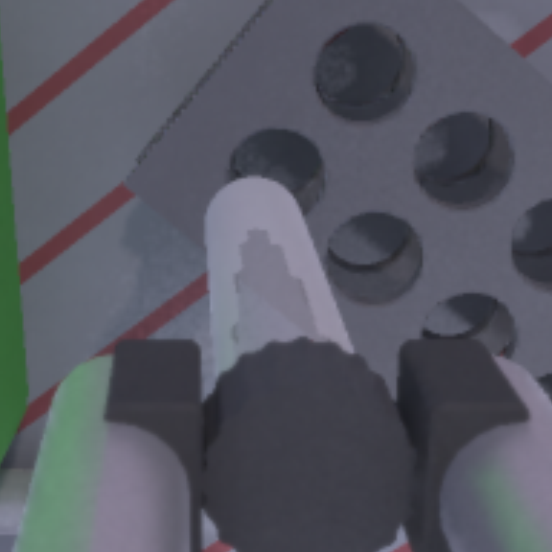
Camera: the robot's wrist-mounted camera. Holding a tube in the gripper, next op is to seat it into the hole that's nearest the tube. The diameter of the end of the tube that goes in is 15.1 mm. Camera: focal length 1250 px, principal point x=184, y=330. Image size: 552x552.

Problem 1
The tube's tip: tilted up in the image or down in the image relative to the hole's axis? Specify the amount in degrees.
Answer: 0°
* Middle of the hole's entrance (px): x=276, y=177
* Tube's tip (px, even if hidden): x=253, y=223
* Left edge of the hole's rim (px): x=228, y=177
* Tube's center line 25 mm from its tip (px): x=262, y=266
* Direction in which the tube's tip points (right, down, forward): [0.00, -0.32, 0.95]
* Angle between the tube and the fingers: 0°
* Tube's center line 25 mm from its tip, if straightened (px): x=250, y=267
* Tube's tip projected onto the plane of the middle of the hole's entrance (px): x=256, y=177
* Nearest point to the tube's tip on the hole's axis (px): x=277, y=223
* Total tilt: 4°
